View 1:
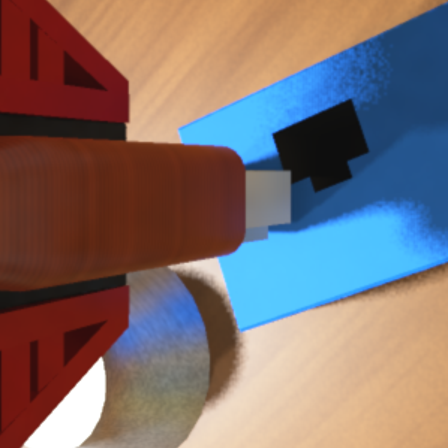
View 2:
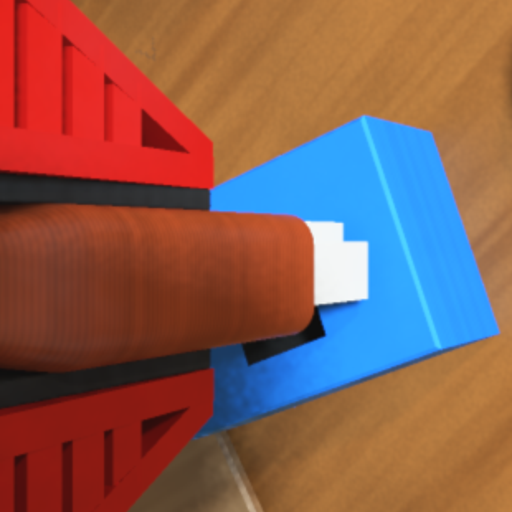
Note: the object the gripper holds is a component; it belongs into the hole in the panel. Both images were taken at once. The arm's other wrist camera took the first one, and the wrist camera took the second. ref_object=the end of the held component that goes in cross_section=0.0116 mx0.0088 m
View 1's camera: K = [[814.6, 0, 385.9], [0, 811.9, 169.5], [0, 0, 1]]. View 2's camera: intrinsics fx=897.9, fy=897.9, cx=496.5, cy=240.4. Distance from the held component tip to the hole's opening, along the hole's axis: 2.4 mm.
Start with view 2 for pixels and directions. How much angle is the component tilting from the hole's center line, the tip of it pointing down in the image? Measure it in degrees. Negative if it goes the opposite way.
0.2
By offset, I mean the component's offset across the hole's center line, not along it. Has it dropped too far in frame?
No
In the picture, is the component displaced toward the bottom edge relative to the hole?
No
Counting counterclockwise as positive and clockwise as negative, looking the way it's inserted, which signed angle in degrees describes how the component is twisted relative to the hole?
-20.3°
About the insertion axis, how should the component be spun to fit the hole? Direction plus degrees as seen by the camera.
CCW 20.3°
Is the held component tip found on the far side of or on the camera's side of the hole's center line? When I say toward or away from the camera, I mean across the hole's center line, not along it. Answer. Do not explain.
camera's side
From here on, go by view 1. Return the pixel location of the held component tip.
(252, 196)
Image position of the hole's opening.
(319, 142)
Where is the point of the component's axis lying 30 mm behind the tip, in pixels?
(85, 205)
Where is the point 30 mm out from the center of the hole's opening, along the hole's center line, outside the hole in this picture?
(172, 132)
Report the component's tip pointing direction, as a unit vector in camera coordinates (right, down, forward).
[0.38, 0.00, 0.93]
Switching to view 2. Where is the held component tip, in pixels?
(325, 269)
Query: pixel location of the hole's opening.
(277, 323)
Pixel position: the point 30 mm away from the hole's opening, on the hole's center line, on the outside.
(86, 351)
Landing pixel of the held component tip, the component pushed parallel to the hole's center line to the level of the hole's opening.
(336, 268)
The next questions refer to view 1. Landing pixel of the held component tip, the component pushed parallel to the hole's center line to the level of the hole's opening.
(261, 195)
